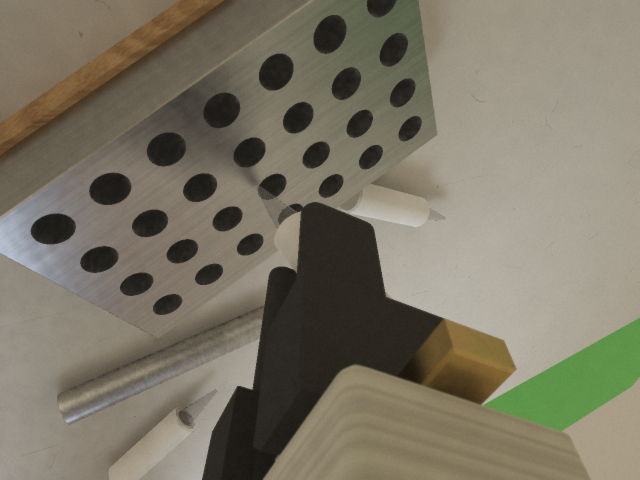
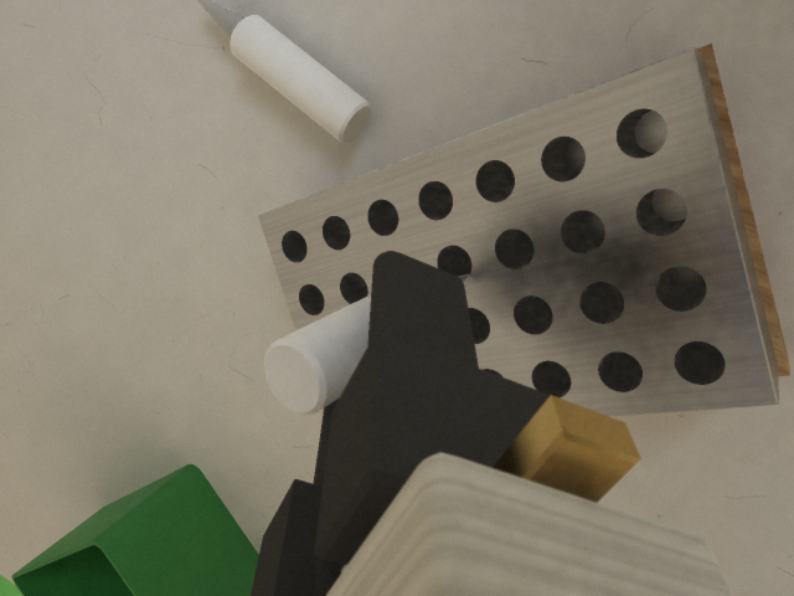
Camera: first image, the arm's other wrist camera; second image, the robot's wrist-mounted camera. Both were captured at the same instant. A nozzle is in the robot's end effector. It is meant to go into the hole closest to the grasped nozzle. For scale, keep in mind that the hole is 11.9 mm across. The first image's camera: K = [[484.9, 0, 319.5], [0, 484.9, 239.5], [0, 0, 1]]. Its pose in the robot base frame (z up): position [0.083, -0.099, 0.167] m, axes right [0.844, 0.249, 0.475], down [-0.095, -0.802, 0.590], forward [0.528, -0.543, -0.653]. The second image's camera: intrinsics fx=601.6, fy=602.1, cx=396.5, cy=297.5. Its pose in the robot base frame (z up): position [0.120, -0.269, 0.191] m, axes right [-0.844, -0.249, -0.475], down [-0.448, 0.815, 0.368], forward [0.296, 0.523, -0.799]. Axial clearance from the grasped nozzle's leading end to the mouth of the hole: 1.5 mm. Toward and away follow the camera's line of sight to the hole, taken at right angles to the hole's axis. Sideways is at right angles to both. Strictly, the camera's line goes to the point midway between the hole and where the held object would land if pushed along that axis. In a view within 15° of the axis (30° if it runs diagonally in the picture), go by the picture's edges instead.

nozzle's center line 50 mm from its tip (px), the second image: [373, 332]
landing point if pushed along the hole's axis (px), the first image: [257, 186]
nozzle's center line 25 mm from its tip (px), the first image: [295, 230]
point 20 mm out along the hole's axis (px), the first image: [298, 221]
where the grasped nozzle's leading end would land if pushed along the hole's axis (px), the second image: [471, 276]
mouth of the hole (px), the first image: [272, 186]

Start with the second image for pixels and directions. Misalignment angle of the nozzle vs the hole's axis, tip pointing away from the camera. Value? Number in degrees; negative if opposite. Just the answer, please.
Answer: -3

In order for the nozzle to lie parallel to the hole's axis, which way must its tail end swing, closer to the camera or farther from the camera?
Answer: closer
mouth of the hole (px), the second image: [454, 264]

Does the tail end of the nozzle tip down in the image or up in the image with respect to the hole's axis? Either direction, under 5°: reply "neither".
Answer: neither

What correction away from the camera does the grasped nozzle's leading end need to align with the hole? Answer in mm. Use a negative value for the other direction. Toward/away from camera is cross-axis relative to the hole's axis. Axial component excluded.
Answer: 3.3

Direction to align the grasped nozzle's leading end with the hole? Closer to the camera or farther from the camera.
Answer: farther
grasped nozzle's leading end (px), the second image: [468, 277]
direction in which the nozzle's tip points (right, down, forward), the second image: [0.55, -0.28, 0.79]
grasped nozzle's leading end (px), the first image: [259, 188]

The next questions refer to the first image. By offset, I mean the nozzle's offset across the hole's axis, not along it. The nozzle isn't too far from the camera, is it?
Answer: No, it isn't.

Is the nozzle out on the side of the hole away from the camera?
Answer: No
